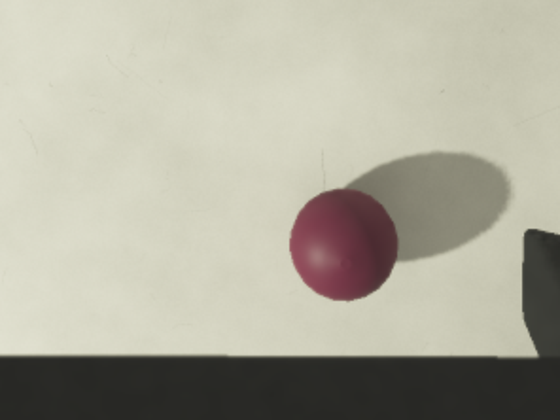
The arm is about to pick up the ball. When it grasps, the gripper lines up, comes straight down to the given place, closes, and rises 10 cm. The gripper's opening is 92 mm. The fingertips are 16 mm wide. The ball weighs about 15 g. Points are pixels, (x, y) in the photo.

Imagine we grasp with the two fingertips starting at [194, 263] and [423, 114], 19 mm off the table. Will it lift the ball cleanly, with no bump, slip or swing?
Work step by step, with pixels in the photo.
Way in: clear.
The fingers overlap it by 11 mm from their tips.
They meet a corner or a slope.
That's too steep for friction to hold.
Answer: No.
